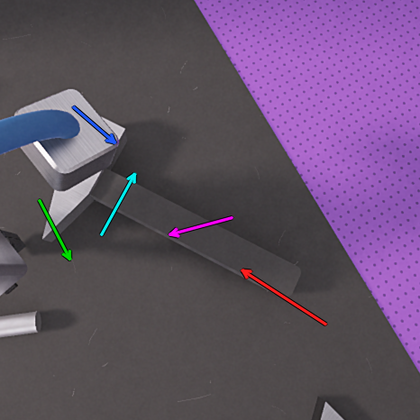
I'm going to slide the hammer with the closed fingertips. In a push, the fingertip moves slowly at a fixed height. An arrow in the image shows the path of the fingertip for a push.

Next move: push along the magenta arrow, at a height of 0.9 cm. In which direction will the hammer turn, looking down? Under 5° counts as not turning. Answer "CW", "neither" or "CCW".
CW
